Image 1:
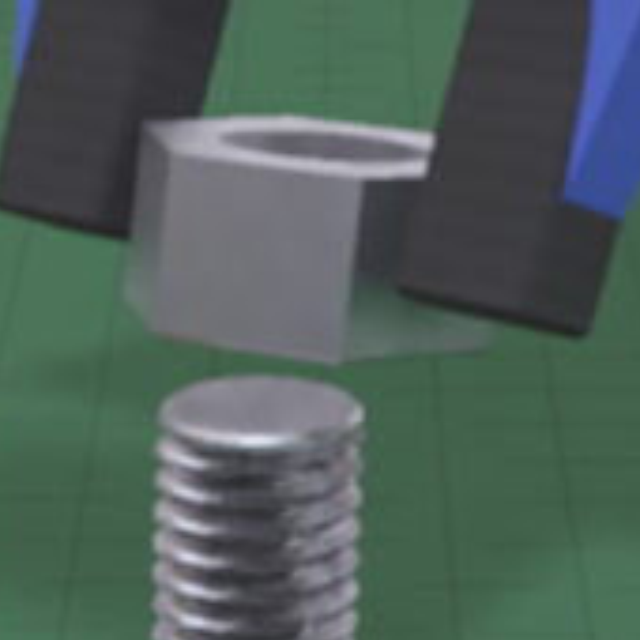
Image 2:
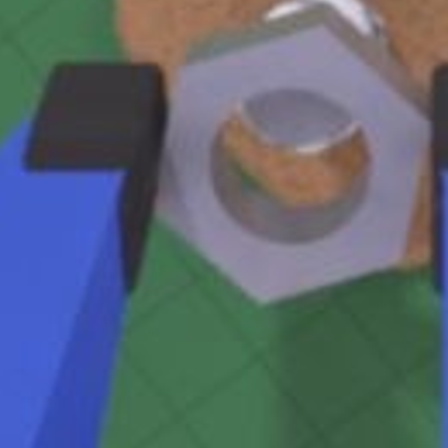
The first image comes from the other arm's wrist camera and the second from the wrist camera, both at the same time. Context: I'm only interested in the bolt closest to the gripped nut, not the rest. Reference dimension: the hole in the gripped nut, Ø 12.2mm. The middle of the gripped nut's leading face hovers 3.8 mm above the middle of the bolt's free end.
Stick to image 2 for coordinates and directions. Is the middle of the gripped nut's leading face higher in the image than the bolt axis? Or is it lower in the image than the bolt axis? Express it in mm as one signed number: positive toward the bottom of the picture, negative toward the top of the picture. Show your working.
Leading end at x=299, y=132, bolt at x=302, y=81
Gap along the axis ≈ 3.8 mm
Pushed straight on, it lands at x=302, y=126
Its miss has a component of 45.4 px toward the bottom of the picture
Scale that way ≈ 12.23 px/mm
Offset = 45.4 / 12.23 = 3.7 mm
=> +3.7
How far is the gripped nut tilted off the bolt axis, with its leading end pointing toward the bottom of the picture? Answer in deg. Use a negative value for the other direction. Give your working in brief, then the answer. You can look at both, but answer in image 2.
Leading end at x=299, y=132
10 mm back along its center line: x=290, y=166
If it were straight, that would be at x=290, y=147
The difference has a component of 18.9 px toward the bottom of the picture
At about 13.26 px/mm, that's 18.9 / 13.26 = 1.4 mm
Its tail end leans asin(1.4 / 10) = 8° that way, so its leading end points toward the top of the picture
=> -8
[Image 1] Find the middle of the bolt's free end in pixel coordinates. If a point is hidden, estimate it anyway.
x=260, y=406
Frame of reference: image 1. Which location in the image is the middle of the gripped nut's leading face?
x=303, y=326
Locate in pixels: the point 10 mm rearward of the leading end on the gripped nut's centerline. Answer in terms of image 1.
x=324, y=149
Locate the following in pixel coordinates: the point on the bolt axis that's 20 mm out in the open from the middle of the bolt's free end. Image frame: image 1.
x=270, y=55
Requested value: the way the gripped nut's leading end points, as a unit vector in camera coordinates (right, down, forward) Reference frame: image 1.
[-0.06, 0.92, 0.38]
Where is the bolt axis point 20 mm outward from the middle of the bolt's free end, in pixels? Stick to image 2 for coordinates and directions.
x=285, y=106
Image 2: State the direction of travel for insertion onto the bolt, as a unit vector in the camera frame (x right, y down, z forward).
[0.00, -0.11, 0.99]
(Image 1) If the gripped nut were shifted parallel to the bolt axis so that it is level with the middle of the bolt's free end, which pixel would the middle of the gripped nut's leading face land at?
x=301, y=390
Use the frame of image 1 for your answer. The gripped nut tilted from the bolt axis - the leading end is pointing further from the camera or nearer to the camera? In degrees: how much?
7° nearer
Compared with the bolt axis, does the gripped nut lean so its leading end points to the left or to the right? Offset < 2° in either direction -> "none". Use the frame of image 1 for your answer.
left
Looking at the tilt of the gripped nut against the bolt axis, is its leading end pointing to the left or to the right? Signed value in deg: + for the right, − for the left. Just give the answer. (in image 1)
-5
